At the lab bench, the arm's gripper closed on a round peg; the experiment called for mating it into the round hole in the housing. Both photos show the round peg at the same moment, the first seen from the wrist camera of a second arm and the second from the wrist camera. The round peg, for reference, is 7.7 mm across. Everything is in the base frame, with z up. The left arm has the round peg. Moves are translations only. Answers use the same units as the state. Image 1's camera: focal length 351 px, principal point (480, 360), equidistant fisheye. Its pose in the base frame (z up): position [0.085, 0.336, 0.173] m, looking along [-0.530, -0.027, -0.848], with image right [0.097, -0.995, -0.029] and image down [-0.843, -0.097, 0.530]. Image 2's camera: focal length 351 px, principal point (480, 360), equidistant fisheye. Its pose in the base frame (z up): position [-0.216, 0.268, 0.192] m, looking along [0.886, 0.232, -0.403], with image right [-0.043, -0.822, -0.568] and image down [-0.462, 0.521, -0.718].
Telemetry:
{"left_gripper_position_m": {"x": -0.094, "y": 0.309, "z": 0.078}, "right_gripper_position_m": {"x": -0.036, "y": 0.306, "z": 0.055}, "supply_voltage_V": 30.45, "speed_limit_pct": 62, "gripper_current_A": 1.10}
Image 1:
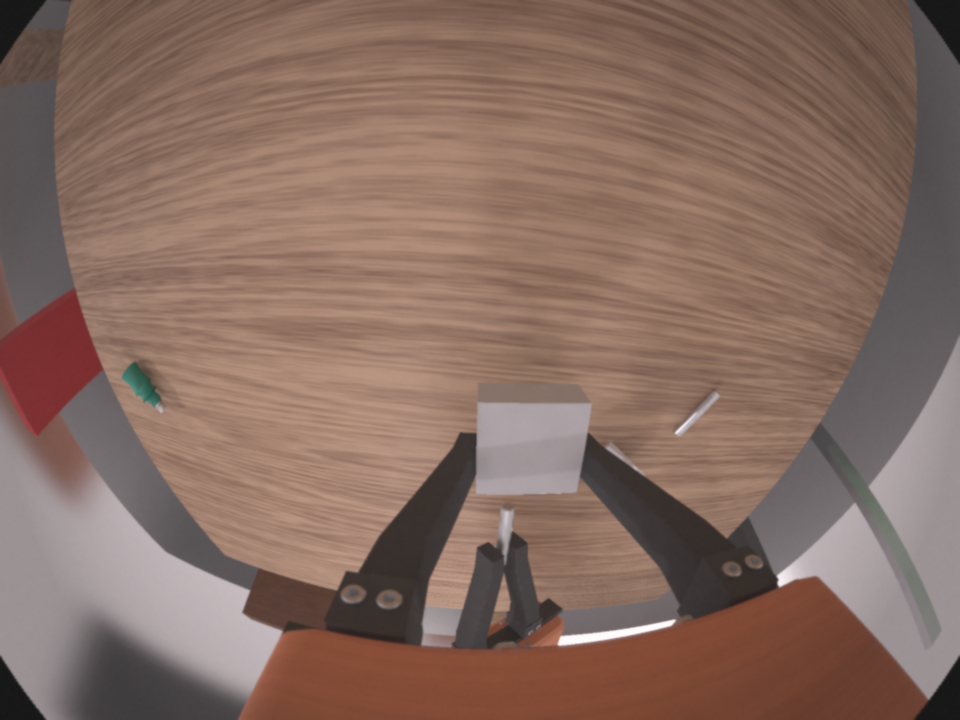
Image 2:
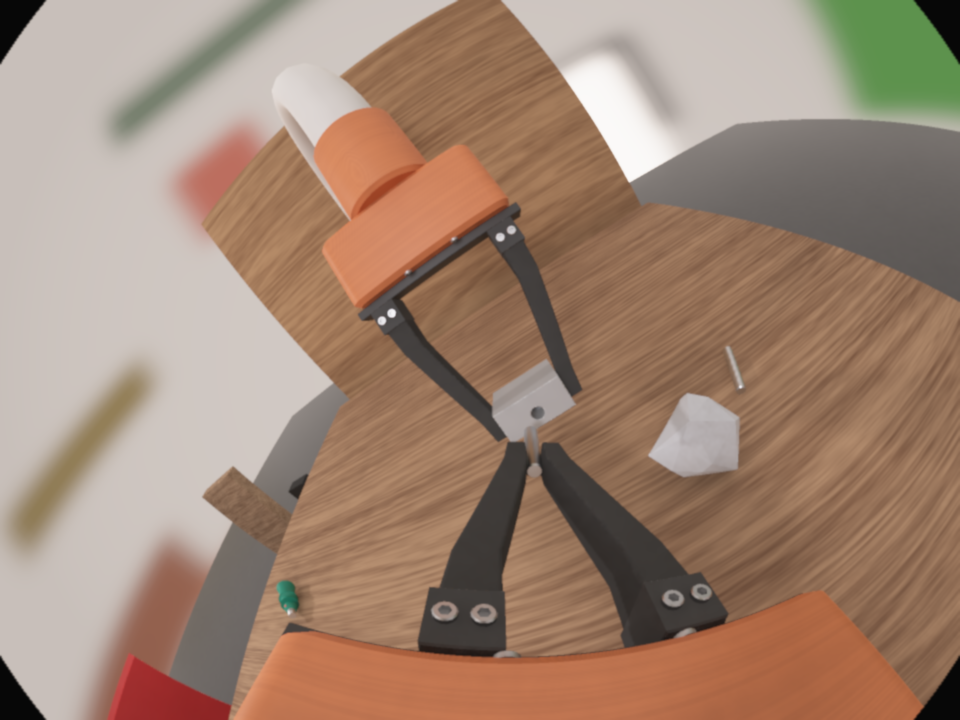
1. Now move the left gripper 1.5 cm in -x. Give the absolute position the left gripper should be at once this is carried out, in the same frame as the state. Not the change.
{"x": -0.109, "y": 0.309, "z": 0.078}
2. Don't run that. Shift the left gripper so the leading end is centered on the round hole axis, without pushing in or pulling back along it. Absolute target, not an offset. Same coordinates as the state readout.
{"x": -0.093, "y": 0.301, "z": 0.078}
